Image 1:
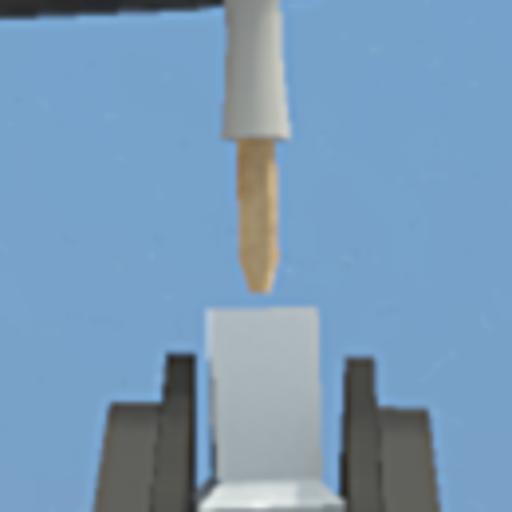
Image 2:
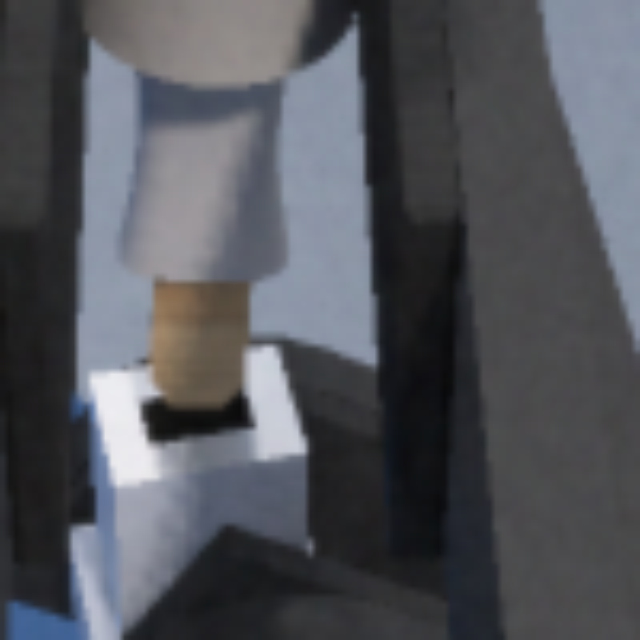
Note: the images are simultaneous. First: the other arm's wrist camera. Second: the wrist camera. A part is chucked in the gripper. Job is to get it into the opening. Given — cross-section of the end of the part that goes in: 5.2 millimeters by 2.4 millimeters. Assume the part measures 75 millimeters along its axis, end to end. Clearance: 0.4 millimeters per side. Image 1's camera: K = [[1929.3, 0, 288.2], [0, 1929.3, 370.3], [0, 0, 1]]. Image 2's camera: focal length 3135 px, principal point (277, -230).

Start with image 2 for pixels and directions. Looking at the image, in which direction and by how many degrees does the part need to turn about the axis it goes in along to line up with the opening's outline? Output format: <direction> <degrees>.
counterclockwise 12

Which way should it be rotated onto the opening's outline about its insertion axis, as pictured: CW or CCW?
CCW

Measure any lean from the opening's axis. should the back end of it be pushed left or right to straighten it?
left

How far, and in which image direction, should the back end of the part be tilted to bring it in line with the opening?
2° to the left

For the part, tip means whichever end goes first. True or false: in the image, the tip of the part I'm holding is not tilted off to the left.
False
